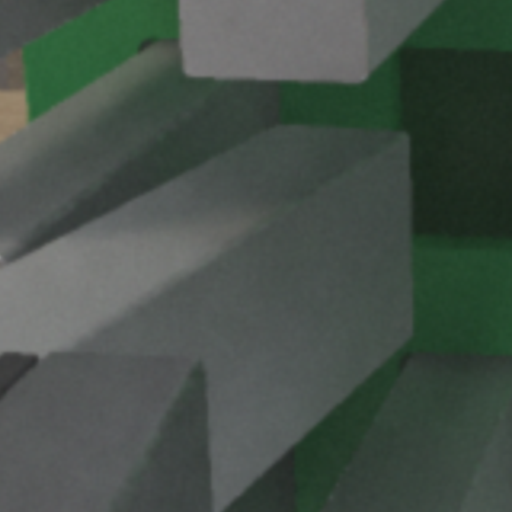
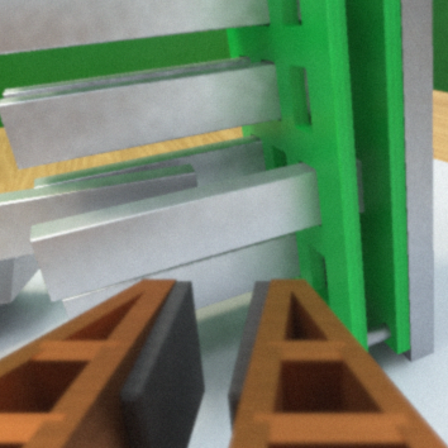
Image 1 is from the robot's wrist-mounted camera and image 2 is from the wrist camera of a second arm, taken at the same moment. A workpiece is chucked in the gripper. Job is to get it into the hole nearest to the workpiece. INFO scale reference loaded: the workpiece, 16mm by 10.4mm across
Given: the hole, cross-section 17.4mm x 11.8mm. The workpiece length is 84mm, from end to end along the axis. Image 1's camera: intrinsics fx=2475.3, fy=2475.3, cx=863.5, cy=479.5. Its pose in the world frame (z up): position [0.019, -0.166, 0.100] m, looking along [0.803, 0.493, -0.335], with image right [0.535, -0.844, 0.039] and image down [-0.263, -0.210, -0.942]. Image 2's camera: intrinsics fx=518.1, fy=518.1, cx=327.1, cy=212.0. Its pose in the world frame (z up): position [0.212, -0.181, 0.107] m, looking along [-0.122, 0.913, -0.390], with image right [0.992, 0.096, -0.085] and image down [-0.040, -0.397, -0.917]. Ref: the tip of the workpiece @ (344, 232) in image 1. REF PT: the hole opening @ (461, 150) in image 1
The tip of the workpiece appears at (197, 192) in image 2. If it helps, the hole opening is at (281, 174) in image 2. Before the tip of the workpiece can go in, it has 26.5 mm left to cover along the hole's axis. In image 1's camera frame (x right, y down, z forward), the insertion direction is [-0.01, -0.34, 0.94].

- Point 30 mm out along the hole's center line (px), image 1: (402, 235)
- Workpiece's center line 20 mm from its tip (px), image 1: (257, 293)
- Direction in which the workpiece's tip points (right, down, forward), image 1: [0.10, -0.30, 0.95]
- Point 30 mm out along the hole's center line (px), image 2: (188, 197)
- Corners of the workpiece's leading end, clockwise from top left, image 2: (190, 163), (195, 172), (203, 222), (198, 210)
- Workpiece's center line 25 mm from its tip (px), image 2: (111, 207)
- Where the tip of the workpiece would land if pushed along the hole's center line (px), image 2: (276, 173)
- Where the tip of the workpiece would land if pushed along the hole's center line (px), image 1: (403, 158)
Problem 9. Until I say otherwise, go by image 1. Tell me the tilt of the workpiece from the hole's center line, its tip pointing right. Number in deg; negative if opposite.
6
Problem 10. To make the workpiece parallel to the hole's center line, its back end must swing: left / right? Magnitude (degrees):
6° right
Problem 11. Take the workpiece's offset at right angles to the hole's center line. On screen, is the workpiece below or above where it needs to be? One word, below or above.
below
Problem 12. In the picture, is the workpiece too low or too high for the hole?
It's too low in the picture.
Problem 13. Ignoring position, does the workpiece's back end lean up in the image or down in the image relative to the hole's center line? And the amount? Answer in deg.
2° up
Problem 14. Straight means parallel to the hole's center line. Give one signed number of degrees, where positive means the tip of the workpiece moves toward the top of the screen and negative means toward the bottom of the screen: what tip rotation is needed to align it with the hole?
2
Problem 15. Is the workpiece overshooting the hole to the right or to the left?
left
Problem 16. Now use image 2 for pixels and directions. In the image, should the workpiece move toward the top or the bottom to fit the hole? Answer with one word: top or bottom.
bottom
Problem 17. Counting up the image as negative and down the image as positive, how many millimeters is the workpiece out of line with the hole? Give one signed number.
-1 mm
